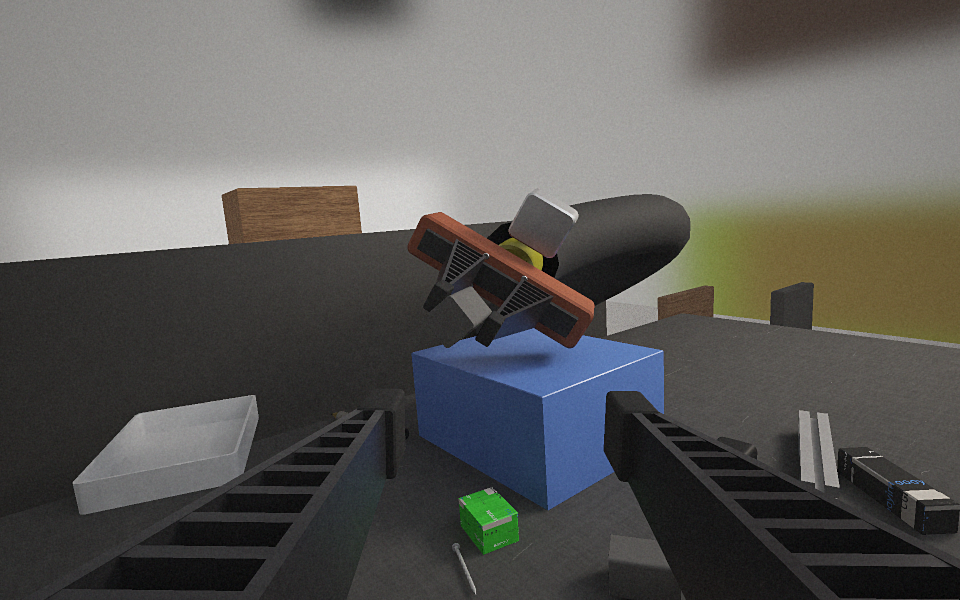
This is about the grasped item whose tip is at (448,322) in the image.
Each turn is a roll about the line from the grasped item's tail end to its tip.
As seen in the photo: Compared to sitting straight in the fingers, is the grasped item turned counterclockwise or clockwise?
Clockwise
